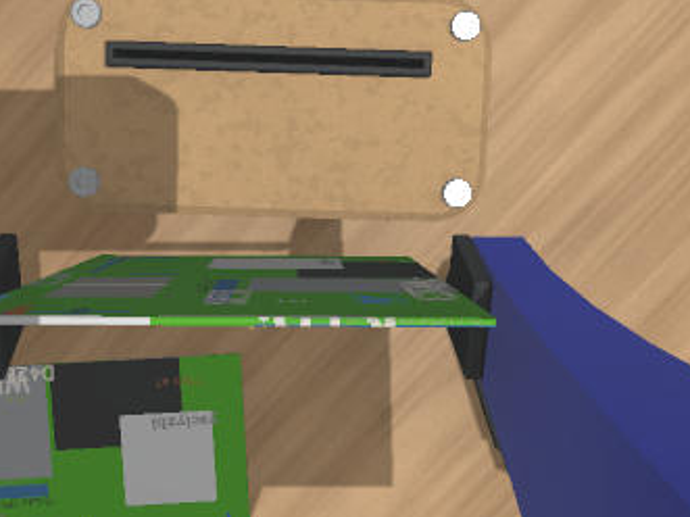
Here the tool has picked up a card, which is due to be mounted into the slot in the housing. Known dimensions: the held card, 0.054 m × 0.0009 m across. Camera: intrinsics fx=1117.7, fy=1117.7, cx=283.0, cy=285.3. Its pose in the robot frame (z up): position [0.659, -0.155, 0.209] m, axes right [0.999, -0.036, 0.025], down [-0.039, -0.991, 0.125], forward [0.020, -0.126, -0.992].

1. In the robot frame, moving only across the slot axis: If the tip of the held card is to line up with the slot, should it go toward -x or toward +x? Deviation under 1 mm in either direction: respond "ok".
+x
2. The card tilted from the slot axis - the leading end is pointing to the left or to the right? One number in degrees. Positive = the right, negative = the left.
2
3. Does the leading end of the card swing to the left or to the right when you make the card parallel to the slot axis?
left
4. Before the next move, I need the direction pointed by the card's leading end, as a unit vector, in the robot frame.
[0.03, -0.03, -1.00]
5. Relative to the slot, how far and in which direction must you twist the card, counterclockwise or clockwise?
Twist it 2° clockwise.
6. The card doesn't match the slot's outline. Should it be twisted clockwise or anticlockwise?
clockwise
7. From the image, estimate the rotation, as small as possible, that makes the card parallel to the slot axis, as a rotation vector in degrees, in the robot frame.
[2, 2, 0]
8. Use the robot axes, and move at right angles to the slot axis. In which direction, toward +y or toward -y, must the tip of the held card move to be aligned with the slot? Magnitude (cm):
+y, 3.5 cm
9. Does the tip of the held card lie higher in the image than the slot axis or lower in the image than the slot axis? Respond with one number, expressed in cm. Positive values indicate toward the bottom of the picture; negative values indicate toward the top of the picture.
3.5
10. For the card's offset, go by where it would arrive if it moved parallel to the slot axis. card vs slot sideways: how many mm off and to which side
3 mm, left
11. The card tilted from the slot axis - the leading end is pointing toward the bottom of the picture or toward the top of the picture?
down
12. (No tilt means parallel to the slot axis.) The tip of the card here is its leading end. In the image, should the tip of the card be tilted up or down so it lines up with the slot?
up
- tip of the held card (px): [254, 258]
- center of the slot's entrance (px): [269, 58]
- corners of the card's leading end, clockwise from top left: [108, 254], [400, 256], [400, 261], [108, 259]
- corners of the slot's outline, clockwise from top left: [119, 49], [418, 59], [418, 67], [118, 57]
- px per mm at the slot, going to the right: 5.7
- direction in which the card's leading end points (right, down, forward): [0.01, -0.10, 1.00]
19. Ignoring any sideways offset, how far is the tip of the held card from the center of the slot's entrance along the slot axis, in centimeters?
Unclear when looking along the axis: about 0 to 0.9 cm. A side view would help.
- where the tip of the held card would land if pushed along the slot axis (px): [254, 255]
